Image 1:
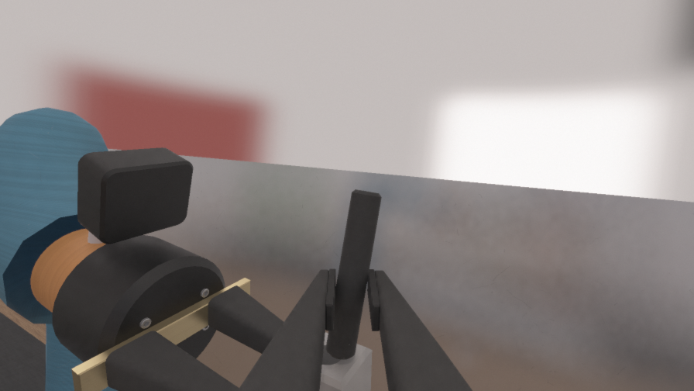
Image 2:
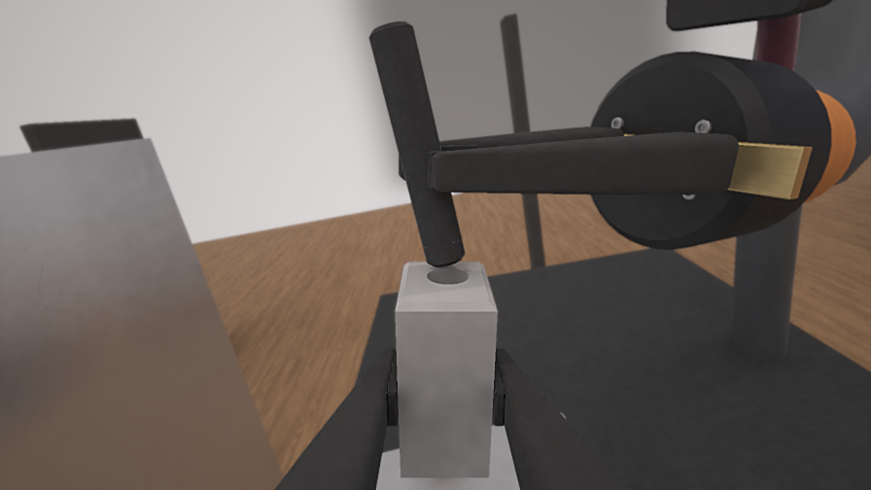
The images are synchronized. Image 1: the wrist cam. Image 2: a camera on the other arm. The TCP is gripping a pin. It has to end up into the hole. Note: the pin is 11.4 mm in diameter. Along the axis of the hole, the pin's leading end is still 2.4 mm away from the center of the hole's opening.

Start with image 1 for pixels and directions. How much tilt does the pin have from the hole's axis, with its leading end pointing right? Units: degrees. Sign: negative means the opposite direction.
-9.1
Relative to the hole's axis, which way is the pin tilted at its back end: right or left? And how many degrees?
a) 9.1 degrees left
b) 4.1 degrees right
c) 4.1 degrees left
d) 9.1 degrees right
d
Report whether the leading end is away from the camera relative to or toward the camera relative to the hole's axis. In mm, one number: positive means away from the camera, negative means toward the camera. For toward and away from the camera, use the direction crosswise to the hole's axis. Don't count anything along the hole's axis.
-2.5
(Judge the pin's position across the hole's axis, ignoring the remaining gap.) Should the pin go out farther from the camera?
Yes
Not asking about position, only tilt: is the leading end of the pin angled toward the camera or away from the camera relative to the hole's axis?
Toward
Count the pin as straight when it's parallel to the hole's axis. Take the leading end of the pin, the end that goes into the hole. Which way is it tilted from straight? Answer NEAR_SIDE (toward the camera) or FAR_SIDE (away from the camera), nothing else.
NEAR_SIDE
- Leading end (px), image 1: [339, 353]
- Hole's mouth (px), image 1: [328, 354]
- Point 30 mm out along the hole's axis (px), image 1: [328, 283]
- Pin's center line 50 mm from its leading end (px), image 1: [361, 223]
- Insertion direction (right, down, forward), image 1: [-0.01, 0.98, 0.22]
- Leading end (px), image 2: [446, 261]
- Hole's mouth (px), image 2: [447, 276]
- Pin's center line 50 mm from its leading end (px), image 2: [402, 79]
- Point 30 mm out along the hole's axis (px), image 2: [448, 166]
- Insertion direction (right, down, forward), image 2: [0.00, 0.95, 0.32]
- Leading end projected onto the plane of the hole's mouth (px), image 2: [446, 269]
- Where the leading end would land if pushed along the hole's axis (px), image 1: [339, 358]
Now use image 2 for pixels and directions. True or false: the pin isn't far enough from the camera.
False
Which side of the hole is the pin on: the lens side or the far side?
the far side
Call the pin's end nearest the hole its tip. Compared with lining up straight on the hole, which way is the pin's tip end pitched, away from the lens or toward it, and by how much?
Toward the lens, 2.2°
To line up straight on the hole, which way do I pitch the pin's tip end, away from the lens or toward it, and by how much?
Away from the lens, 2.2°
